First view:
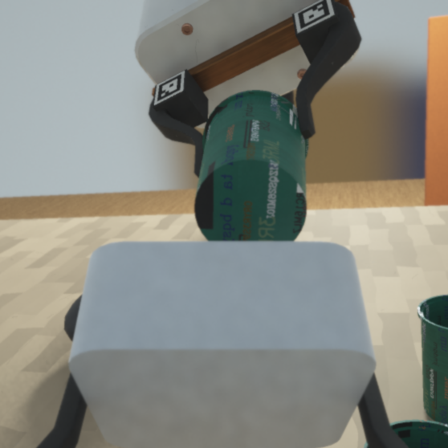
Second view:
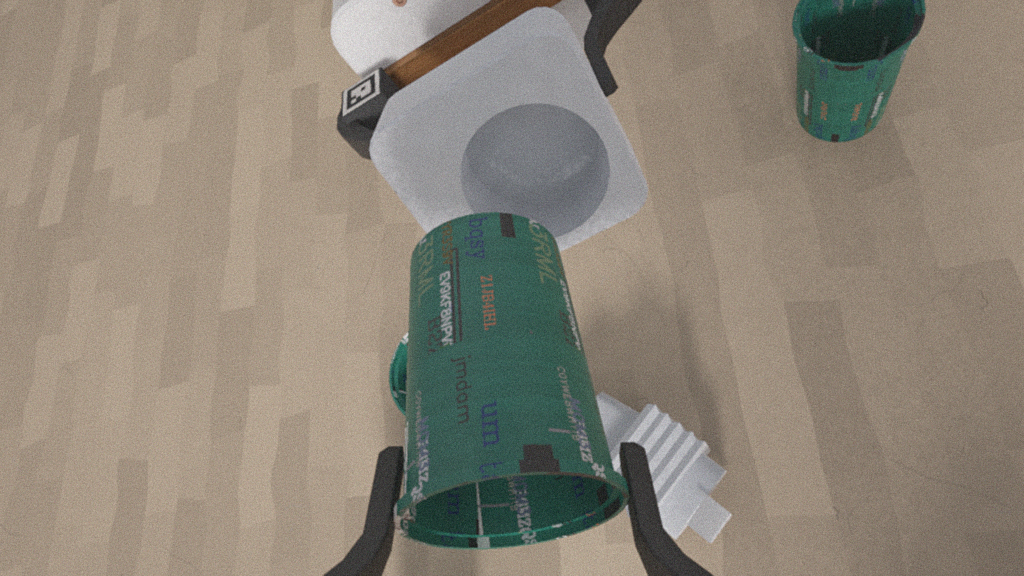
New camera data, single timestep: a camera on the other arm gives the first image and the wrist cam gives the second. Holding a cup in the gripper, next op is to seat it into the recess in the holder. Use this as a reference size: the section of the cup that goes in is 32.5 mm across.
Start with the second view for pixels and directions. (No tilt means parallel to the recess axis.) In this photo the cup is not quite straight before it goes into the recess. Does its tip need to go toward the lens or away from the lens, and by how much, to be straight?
Away from the lens, 19°
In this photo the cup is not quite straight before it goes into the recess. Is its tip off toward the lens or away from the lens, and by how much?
Toward the lens, 19°
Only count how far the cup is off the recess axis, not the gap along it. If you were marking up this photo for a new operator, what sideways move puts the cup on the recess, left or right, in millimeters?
Right, 12 mm
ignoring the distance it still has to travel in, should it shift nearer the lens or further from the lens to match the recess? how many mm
nearer the lens, 4 mm
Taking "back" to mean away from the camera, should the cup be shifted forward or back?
forward
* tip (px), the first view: [249, 211]
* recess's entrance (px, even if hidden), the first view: [203, 315]
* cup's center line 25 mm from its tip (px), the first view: [252, 175]
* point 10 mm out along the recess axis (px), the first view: [203, 282]
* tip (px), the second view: [485, 263]
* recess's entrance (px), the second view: [535, 176]
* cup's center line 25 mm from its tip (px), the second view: [496, 363]
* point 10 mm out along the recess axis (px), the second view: [536, 194]
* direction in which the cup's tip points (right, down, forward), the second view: [-0.11, -0.80, 0.58]
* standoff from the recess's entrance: 33 mm
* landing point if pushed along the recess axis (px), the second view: [488, 193]
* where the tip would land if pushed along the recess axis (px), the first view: [254, 311]
